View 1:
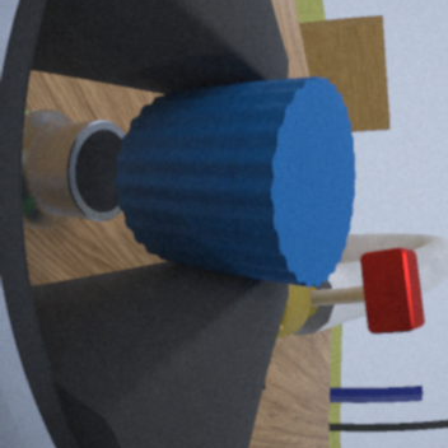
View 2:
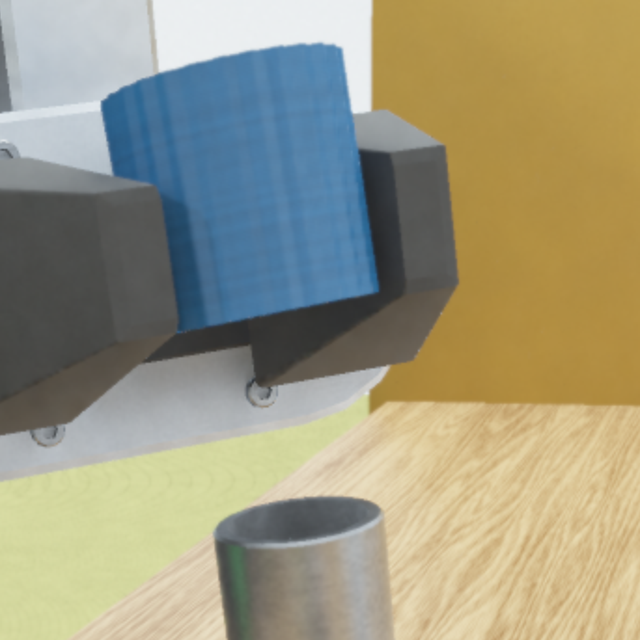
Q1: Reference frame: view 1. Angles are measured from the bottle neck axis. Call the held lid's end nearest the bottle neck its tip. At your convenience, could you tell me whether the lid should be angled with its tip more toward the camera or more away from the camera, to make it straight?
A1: Toward
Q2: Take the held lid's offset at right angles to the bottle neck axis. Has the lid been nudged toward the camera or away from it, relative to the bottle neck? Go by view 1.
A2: Toward it
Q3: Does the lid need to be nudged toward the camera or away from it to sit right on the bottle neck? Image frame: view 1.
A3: Away from it
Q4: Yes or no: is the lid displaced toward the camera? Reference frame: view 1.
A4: Yes
